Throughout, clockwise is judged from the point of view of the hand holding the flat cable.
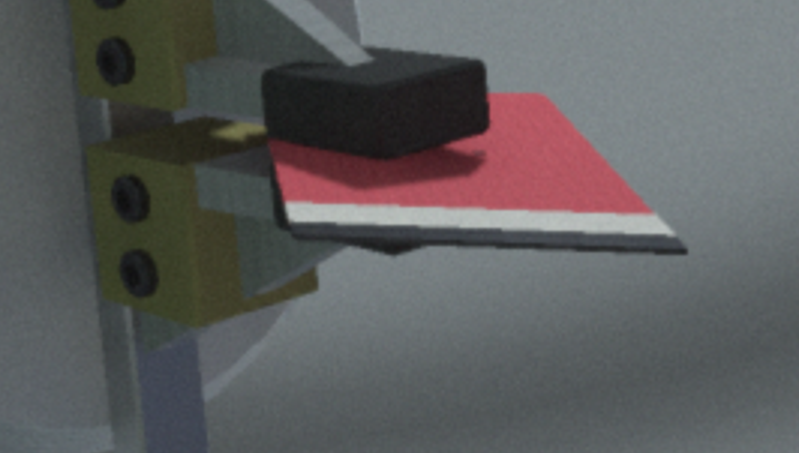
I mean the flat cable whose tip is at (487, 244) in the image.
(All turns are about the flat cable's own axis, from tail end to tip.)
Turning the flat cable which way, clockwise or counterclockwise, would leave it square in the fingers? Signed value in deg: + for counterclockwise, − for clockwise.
-7
